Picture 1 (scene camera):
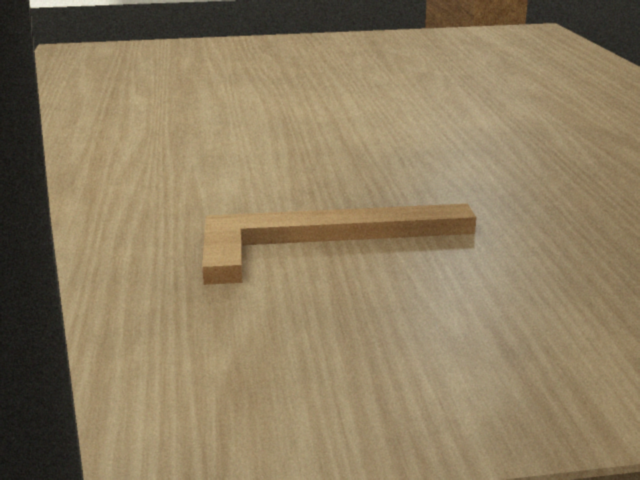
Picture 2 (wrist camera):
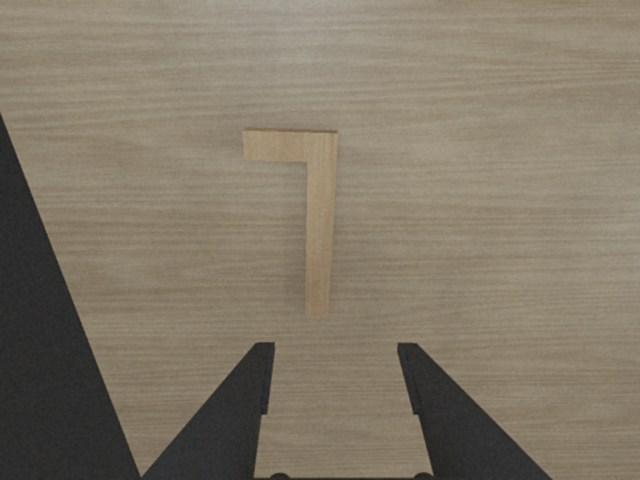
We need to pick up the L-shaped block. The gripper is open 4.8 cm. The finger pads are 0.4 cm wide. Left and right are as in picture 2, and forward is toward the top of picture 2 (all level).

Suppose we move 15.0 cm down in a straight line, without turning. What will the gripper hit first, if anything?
Nothing
